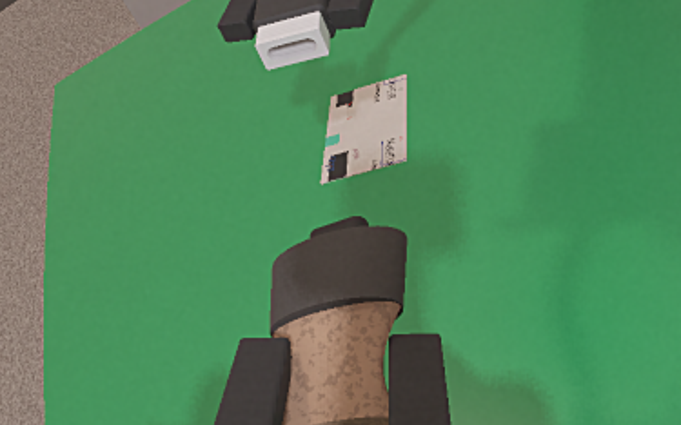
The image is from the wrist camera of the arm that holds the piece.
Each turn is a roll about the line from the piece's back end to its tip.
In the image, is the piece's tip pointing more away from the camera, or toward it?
Away
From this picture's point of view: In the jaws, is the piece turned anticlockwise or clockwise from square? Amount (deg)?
26° anticlockwise
